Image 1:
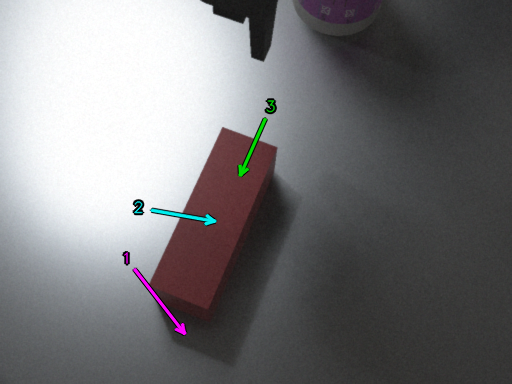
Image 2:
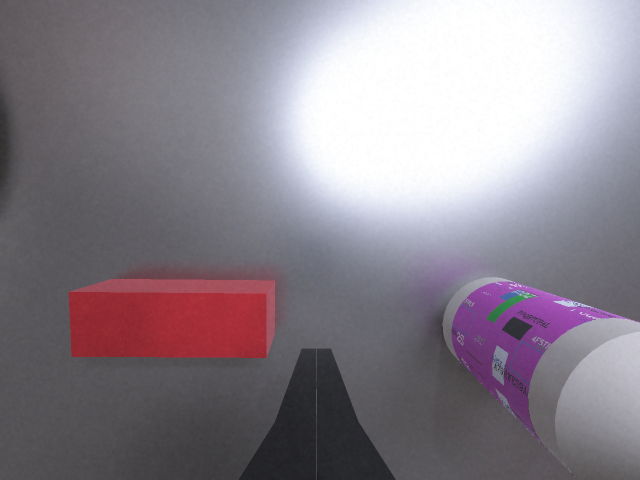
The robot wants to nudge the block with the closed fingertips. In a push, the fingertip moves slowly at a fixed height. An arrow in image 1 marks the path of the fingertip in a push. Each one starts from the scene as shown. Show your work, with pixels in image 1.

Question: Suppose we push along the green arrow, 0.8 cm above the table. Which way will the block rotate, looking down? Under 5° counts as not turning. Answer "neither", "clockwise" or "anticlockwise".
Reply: Center of mass: (216, 223)
Path: (265, 119) to (240, 174)
The line of the push goes through the center of mass.
That leaves almost no lever to turn it.
Answer: neither

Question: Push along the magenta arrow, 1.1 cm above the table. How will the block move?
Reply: Center of mass: (216, 223)
Path: (135, 269) to (184, 333)
Looking along the push, its line passes 5.8 cm right of the center of mass.
Pushing on the right turns it counterclockwise.
Answer: It slides, and turns counterclockwise by about 20° (seen from above).
